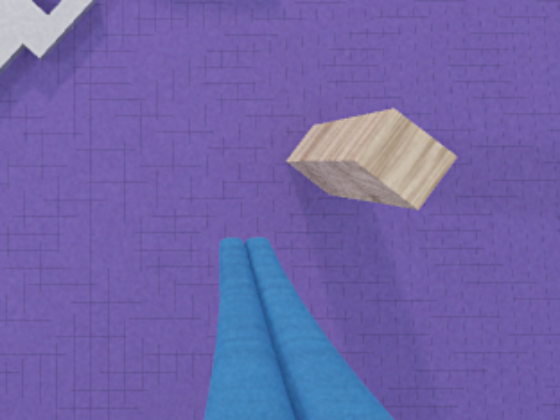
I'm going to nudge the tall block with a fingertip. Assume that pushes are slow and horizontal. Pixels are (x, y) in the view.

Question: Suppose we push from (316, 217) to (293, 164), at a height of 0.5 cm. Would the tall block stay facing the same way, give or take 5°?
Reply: No.
